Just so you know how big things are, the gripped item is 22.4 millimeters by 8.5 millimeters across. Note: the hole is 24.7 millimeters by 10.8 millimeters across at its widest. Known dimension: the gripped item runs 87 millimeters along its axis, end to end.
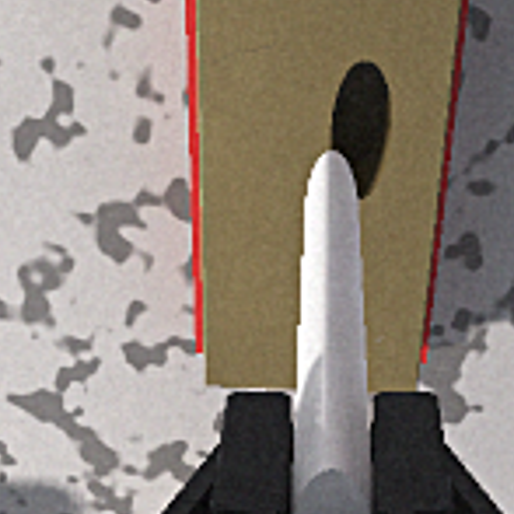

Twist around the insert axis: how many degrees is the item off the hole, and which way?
3°, counterclockwise

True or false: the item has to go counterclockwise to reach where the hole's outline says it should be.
False.

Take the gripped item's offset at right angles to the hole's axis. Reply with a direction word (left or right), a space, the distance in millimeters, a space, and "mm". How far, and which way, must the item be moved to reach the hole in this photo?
right 5.5 mm

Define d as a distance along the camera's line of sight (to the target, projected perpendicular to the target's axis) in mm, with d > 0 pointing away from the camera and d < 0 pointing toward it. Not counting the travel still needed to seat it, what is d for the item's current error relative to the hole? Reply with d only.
4.3

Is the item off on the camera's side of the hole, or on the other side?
the other side

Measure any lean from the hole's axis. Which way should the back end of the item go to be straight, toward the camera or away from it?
Away from the camera, by 2°.
